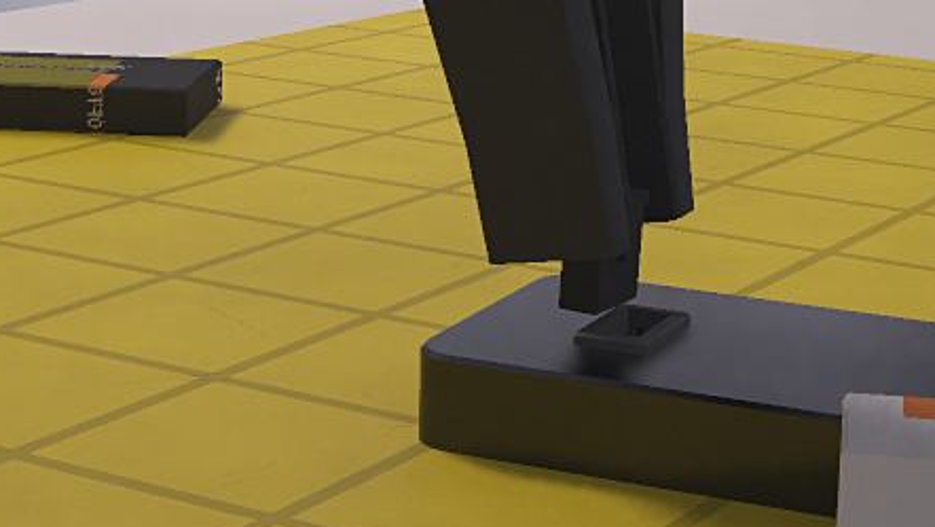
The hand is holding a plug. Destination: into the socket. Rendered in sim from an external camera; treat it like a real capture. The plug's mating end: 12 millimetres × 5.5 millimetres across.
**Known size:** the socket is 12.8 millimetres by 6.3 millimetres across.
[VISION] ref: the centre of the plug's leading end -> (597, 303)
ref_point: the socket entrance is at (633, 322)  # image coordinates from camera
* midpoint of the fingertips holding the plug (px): (595, 236)
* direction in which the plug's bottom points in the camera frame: [-0.07, 0.98, 0.19]
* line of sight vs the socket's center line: 75°
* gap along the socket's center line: 2 mm
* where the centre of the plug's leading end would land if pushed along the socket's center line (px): (597, 317)
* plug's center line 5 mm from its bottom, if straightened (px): (599, 266)
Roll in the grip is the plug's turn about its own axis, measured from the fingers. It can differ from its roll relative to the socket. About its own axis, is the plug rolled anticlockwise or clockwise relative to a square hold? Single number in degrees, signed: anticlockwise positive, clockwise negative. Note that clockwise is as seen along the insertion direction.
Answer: -4
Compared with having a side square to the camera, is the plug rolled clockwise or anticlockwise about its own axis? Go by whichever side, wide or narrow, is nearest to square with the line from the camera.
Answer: clockwise
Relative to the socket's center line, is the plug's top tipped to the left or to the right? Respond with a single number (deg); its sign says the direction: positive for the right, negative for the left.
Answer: +2
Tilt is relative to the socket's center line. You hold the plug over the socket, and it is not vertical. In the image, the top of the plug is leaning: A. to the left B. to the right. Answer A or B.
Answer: B
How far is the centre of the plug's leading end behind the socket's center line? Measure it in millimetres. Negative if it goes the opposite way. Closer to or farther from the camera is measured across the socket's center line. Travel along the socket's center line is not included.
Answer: +1
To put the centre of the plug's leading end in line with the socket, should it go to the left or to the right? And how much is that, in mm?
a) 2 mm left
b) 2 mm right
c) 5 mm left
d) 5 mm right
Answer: d
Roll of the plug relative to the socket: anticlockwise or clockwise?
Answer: clockwise
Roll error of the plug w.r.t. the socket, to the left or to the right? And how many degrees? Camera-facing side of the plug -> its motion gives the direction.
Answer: left, 4°
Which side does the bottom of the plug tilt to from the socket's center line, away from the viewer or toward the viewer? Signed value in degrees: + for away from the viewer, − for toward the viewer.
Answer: -1
